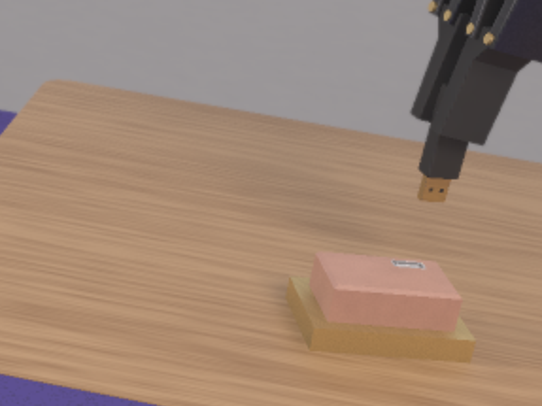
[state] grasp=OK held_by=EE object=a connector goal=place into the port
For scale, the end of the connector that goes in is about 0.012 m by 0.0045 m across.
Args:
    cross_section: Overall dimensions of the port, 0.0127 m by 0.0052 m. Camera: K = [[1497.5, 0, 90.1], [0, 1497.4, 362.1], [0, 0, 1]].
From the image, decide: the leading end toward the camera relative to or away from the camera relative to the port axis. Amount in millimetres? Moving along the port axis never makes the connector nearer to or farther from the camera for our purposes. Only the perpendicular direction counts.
Unclear from this view: probably between 31 mm away and 41 mm away. A closer look or another angle would help.
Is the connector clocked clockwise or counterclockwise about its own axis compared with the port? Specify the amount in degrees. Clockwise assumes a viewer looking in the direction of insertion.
Hard to tell from this view: probably between 5° clockwise and 28° counterclockwise. I'd look again from closer, or from another side.
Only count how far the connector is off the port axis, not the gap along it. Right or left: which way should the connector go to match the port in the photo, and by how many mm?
Left, 3 mm
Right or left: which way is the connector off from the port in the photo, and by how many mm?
Right, 3 mm
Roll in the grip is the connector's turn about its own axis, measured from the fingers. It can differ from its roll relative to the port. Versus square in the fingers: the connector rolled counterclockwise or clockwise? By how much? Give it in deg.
Unclear from this view: probably between 14° clockwise and 18° counterclockwise. I'd look again from closer, or from another side.
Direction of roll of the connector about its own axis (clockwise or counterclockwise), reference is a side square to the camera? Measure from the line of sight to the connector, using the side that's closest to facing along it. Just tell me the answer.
Counterclockwise
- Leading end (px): [430, 200]
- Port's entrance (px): [408, 264]
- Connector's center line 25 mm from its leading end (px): [445, 147]
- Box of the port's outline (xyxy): [392, 260, 424, 268]
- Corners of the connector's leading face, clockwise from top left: [416, 197], [440, 199], [444, 202], [420, 201]
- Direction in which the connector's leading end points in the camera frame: [-0.16, 0.88, 0.44]
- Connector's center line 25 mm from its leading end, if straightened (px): [443, 146]
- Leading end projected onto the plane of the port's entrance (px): [421, 237]
